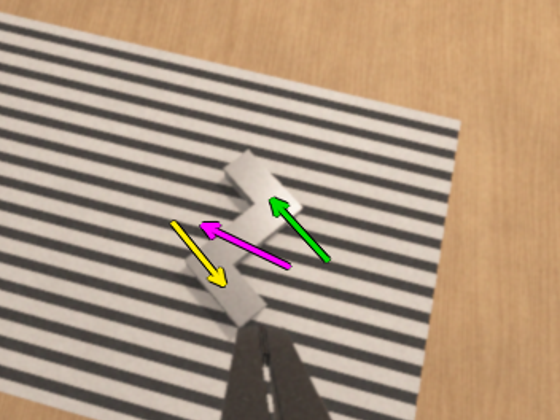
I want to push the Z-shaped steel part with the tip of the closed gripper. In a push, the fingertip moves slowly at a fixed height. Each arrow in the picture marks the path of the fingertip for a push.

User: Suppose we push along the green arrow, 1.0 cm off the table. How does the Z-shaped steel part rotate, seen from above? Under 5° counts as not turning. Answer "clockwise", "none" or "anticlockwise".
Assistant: anticlockwise
